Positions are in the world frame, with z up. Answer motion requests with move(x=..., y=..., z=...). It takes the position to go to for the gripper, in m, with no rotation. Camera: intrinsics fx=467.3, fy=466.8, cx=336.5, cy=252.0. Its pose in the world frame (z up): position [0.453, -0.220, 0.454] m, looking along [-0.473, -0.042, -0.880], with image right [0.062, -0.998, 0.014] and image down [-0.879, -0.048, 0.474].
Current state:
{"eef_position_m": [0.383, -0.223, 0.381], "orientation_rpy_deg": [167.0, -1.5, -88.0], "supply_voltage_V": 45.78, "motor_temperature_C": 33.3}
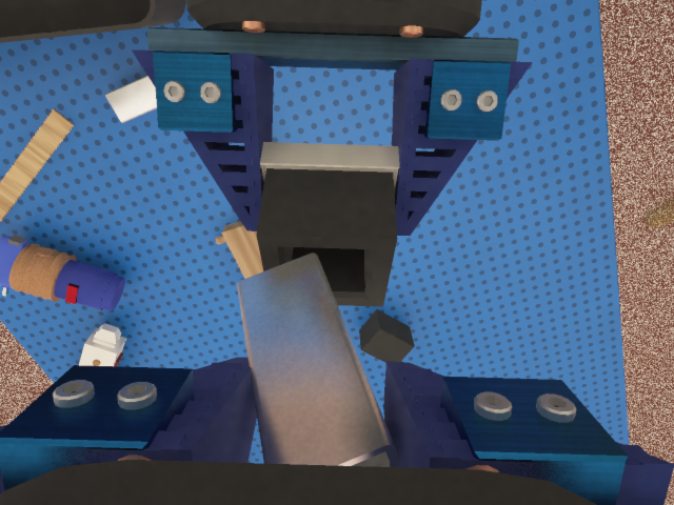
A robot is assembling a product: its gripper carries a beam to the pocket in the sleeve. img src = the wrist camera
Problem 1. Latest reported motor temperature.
33.3 C
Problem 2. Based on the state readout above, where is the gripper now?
[0.383, -0.223, 0.381]
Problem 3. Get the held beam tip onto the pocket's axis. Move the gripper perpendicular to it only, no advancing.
move(x=0.383, y=-0.232, z=0.381)
